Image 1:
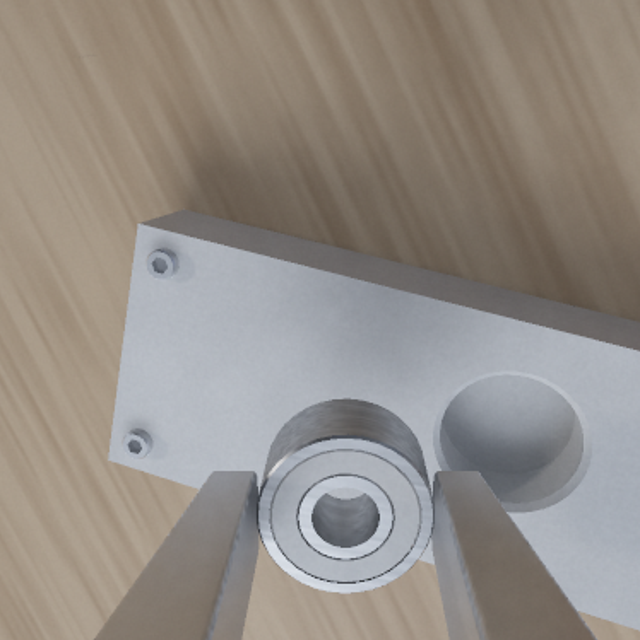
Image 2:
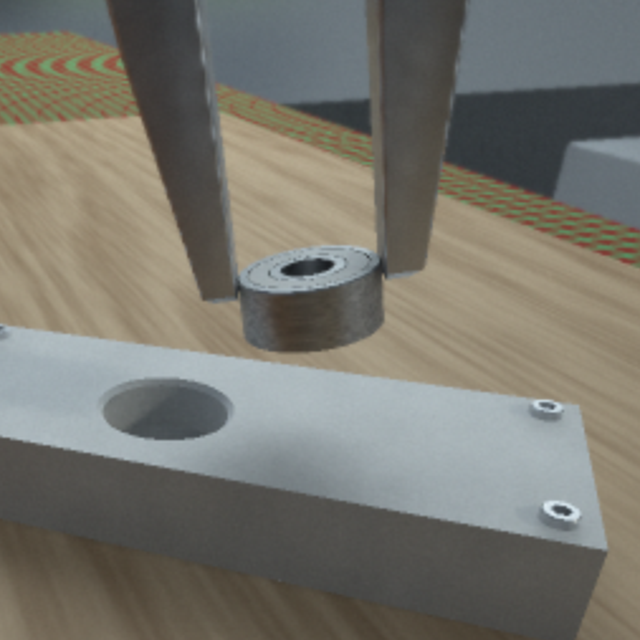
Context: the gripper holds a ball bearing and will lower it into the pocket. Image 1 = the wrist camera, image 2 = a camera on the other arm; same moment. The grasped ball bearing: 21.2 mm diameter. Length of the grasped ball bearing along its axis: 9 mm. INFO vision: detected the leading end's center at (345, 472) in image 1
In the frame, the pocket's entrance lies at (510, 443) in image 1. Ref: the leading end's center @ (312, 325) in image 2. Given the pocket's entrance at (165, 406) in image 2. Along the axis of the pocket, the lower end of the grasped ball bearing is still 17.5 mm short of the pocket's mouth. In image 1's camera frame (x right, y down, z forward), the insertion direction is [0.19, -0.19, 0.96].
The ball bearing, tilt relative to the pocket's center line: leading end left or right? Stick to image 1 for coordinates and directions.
Left
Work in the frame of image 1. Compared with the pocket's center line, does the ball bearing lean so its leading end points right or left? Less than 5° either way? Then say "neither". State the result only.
Left
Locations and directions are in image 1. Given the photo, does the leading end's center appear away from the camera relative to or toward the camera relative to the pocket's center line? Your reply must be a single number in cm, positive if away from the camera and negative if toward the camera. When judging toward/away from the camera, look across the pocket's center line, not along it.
-0.17
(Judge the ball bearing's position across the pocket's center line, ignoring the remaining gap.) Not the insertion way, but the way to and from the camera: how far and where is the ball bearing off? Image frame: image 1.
1.7 mm too close to the camera
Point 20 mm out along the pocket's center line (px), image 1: (521, 526)
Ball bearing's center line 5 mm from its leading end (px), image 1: (345, 495)
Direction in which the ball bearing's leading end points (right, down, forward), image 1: [0.00, -0.20, 0.98]
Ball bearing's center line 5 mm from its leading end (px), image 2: (309, 294)
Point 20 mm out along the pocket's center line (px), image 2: (169, 296)
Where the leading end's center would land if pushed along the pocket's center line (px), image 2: (298, 424)
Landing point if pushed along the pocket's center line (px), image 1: (366, 411)
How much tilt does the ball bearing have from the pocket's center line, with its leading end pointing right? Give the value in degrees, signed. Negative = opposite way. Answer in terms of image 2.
11.3
